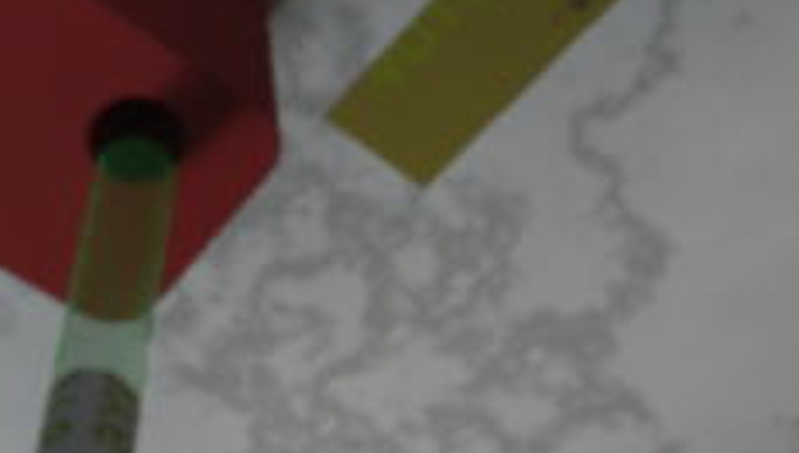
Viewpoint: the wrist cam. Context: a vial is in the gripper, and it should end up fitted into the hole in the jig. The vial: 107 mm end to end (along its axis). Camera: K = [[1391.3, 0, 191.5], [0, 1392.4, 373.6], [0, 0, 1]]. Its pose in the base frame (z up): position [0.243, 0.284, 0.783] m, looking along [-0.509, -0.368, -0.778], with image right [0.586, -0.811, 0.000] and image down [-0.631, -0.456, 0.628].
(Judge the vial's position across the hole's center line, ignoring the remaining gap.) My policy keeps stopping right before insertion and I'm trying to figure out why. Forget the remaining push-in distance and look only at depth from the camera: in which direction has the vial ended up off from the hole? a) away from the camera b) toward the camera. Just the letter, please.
a
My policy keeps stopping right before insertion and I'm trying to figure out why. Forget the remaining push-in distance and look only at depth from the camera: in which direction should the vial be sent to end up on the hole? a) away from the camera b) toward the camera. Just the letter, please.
b
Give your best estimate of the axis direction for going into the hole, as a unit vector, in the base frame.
[0.00, 0.00, -1.00]
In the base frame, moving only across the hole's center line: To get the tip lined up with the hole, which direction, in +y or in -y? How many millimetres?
+y, 2 mm
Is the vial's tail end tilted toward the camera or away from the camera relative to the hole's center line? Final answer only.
away
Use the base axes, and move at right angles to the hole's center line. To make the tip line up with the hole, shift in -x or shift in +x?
+x
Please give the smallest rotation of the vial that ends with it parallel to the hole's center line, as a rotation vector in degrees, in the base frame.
[2, 4, 0]
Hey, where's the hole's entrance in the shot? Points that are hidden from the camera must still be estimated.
[136, 139]
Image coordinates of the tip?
[137, 166]
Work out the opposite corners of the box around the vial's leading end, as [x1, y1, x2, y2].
[103, 137, 170, 195]
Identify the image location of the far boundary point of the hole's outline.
[134, 179]
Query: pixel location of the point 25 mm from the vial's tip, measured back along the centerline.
[119, 266]
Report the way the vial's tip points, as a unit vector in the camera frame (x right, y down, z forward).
[0.07, -0.65, 0.76]
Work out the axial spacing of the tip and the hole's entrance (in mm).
2 mm
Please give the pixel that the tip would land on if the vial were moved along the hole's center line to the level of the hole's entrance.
[137, 160]
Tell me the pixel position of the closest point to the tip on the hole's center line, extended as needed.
[136, 145]
